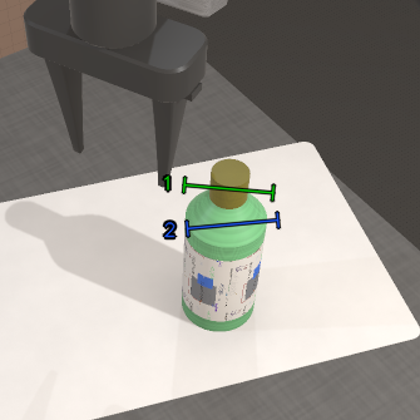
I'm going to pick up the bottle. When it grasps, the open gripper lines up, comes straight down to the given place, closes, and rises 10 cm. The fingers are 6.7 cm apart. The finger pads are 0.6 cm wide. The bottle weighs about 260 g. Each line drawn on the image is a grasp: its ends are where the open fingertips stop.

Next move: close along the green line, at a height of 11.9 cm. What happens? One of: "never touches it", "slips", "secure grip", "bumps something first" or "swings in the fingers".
slips
